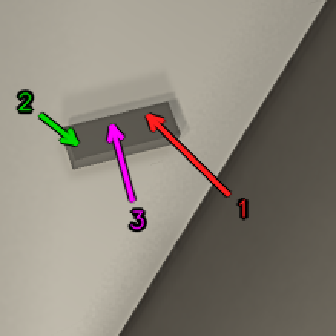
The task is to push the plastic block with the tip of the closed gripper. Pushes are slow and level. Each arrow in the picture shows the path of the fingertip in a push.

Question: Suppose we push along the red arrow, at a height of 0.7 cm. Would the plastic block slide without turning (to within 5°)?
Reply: No.
